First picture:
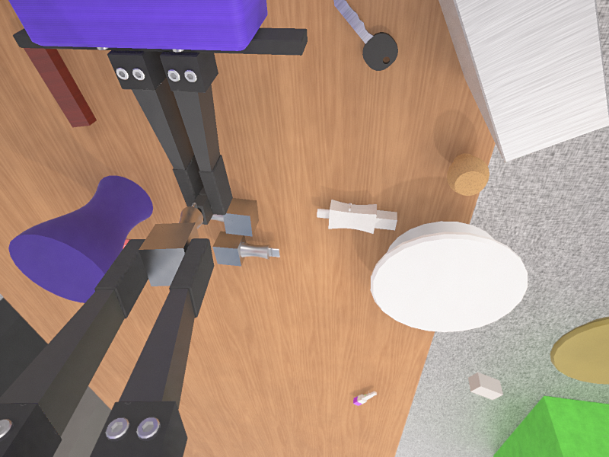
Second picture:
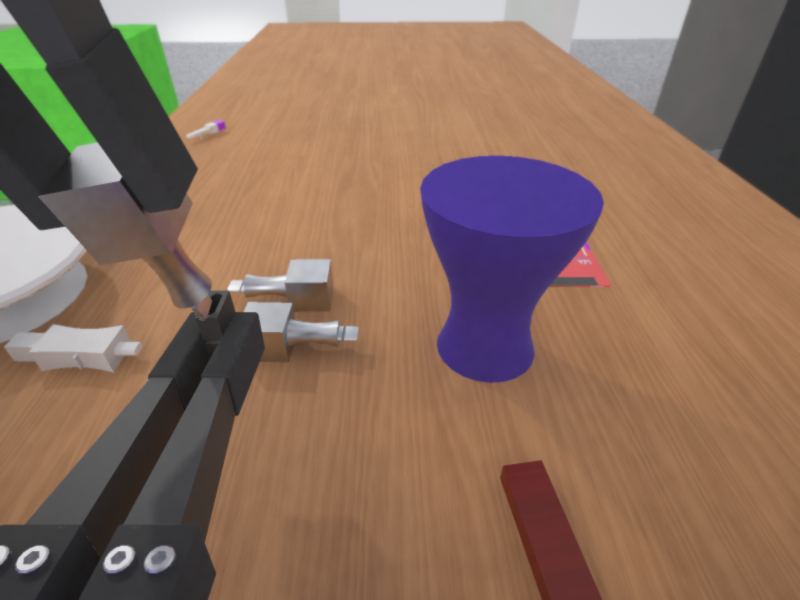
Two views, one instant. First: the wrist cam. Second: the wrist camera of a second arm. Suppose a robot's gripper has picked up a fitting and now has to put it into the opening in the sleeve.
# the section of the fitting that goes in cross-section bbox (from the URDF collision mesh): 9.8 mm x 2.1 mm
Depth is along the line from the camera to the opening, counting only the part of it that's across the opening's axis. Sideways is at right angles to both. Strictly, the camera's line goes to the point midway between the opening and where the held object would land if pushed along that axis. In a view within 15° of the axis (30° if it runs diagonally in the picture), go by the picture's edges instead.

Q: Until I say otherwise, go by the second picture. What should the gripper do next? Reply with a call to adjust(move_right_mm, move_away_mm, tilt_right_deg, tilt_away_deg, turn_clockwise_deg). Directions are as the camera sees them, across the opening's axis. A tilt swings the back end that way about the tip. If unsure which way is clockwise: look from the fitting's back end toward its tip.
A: adjust(2.6, 5.3, 13, 3, 2)
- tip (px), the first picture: [196, 209]
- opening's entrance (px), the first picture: [199, 215]
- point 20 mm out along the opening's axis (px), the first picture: [186, 236]
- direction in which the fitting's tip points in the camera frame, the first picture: [-0.01, -0.53, 0.85]
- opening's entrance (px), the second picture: [212, 303]
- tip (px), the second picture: [206, 310]
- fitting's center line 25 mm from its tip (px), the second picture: [165, 255]
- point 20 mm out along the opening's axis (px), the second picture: [197, 255]
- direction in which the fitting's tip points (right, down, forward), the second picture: [0.17, 0.66, 0.73]
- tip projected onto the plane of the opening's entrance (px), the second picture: [207, 314]
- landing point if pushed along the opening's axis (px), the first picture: [197, 207]
